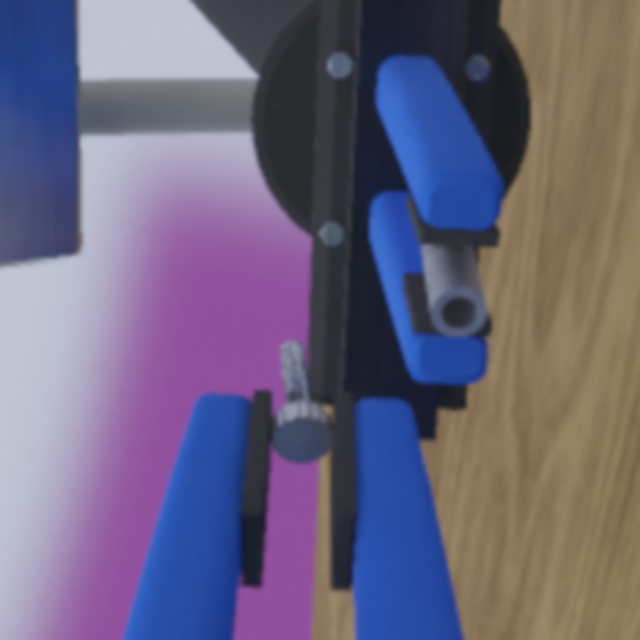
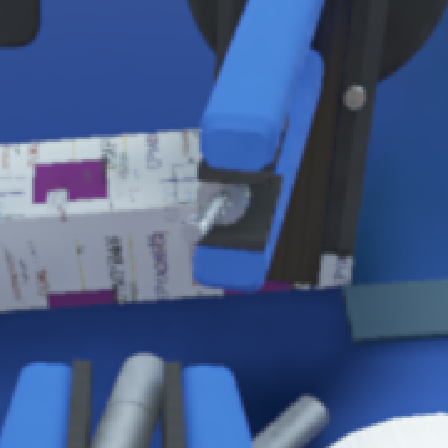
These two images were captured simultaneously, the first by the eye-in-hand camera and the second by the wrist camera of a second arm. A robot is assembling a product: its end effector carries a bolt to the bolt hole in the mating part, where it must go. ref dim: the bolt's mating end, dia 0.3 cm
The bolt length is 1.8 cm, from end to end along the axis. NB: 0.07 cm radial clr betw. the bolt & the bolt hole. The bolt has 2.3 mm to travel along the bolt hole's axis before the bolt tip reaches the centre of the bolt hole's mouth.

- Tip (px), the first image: (292, 349)
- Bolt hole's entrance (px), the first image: (459, 312)
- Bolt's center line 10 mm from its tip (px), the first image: (298, 398)
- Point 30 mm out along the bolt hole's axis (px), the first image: (483, 445)
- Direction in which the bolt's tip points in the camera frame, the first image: [-0.06, -0.64, 0.77]
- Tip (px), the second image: (190, 233)
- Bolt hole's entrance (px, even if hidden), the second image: (146, 376)
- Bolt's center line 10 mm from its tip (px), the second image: (211, 210)
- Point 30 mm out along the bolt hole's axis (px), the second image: (184, 279)
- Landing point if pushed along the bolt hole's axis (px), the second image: (187, 240)
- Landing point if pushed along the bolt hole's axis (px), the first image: (292, 340)
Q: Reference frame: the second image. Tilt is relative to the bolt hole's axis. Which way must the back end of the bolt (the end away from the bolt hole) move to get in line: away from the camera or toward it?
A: Toward it
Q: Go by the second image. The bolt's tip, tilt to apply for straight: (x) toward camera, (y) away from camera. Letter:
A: y
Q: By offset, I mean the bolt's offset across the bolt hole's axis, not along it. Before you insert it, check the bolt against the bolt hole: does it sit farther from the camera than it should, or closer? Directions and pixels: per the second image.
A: Closer
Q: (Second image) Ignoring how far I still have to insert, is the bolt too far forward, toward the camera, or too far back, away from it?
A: It's too far forward.
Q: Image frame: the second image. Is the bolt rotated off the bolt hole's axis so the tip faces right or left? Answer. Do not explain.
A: Left
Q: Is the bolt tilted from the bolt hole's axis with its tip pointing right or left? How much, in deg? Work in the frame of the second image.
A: 8 degrees left
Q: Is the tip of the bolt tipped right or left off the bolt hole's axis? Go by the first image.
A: Left
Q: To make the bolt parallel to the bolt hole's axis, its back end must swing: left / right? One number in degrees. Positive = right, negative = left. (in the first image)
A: -5
